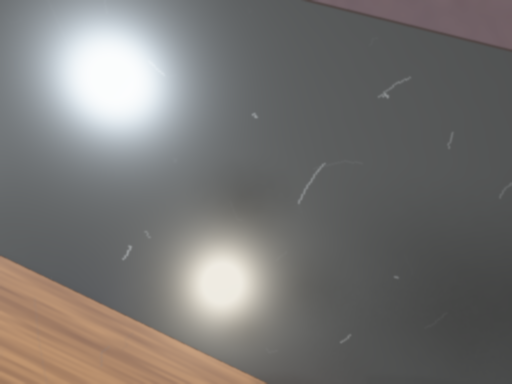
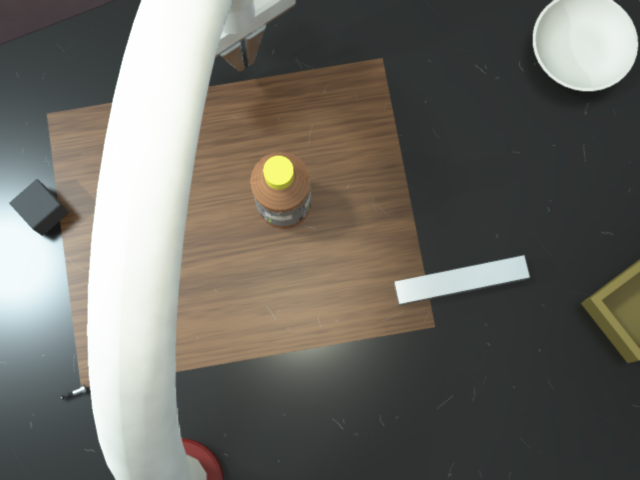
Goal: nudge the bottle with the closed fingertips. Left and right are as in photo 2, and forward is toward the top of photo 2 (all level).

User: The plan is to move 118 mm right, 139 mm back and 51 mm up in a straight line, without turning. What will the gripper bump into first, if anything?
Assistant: Nothing
